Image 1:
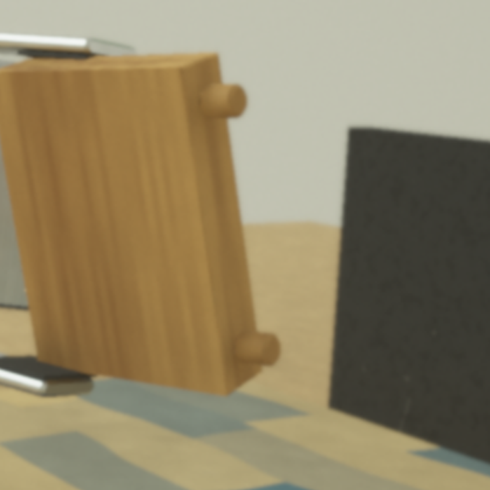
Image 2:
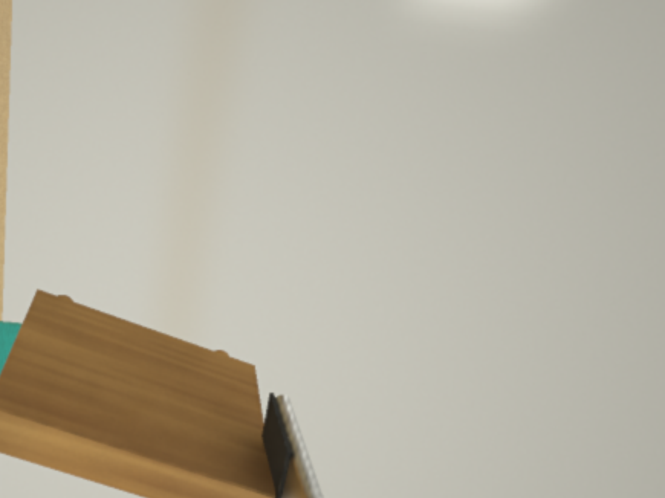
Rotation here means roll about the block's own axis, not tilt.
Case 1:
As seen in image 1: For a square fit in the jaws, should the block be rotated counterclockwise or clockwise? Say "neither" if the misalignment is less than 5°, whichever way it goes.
clockwise
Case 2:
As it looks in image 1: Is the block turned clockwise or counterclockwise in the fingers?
counterclockwise
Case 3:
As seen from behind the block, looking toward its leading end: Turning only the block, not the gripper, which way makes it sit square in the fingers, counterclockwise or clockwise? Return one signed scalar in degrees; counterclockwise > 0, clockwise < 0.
20
